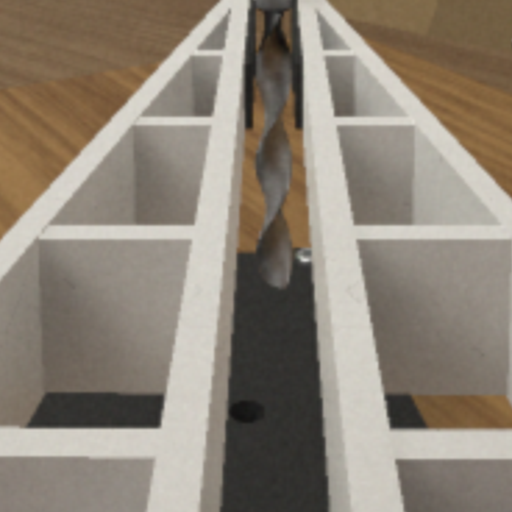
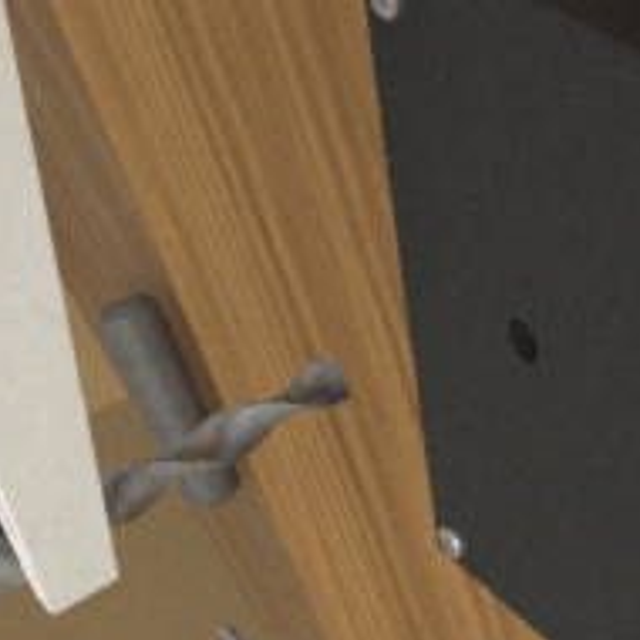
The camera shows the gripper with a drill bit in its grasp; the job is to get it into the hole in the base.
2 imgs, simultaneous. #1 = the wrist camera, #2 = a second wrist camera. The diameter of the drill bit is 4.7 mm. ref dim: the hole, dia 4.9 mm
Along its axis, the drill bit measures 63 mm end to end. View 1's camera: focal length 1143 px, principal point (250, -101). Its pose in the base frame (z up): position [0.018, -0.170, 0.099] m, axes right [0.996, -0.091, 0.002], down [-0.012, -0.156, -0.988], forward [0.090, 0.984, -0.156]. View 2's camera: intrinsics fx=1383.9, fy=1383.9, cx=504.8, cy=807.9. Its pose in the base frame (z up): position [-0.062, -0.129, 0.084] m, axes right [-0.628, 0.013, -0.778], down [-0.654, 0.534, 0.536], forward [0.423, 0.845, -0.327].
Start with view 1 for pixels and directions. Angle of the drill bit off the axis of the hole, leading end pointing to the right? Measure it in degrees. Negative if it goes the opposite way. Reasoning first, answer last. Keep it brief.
Leading end at (274, 280)
30 mm back along its center line: (273, 46)
If it were straight, that would be at (275, 47)
The difference has a component of 2.2 px to the left
At about 8.28 px/mm, that's 2.2 / 8.28 = 0.3 mm
Its rear end leans asin(0.3 / 30) = 1° that way, so its leading end points to the right
Answer: +1

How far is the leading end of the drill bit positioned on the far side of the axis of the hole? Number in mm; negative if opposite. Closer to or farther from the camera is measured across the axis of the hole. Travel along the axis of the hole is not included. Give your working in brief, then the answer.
View 1: leading end at (274, 280), hole at (247, 411)
View 2: leading end at (339, 376), hole at (522, 341)
Let g be the gap along the axis, d the offset away from view 1's camera, and s the offset to the right in view 1
s ≈ 3.4 mm
In view 1 it looks 14.9 mm out along the axis: 0.84 g + 0.55 d - 0.01 s = 14.9
In view 2 it looks -5.4 mm across the axis (down is positive): 0.61 d - 0.79 s = -5.4
Solving: g = 20.7 mm, d = -4.4 mm
Answer: -4.4

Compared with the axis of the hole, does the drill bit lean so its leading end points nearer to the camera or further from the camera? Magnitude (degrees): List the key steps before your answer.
Leading end at (274, 280)
30 mm back along its center line: (273, 46)
If it were straight, that would be at (275, 47)
The difference has a component of 0.9 px further from the camera
At about 2.35 px/mm, that's 0.9 / 2.35 = 0.4 mm
Its rear end leans asin(0.4 / 30) = 1° that way, so its leading end points nearer to the camera
Answer: nearer, 1°
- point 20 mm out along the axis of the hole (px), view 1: (247, 268)
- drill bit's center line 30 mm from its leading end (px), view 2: (70, 524)
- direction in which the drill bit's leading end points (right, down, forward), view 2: [0.77, -0.55, 0.32]
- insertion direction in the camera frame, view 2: [0.78, -0.54, 0.33]
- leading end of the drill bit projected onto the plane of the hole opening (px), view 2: (504, 288)
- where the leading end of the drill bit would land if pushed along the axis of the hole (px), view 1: (273, 432)
